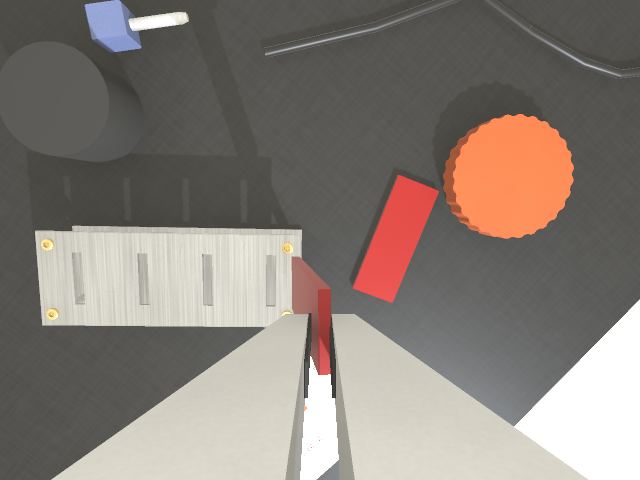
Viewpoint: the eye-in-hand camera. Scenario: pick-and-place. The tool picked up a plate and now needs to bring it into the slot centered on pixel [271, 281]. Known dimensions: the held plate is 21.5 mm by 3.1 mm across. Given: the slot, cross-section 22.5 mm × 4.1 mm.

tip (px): [295, 282]
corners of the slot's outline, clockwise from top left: [266, 255], [276, 255], [275, 306], [266, 306]
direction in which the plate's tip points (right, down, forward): [-0.18, -0.09, 0.98]
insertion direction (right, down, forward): [-0.03, -0.12, 0.99]
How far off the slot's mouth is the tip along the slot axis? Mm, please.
Hard to tell from nearly end-on: about 0 to 11 mm. A look from the side would help.
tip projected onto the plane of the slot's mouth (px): [296, 277]
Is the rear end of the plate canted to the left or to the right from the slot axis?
right
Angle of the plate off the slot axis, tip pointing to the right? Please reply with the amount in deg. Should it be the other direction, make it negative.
-9
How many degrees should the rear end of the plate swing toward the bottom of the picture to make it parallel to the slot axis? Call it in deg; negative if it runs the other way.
2
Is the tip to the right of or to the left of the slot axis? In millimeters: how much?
11 mm right
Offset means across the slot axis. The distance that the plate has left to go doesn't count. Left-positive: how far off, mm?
-11 mm
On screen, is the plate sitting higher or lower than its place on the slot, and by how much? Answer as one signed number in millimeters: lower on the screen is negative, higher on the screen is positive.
+1 mm
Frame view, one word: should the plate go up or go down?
down
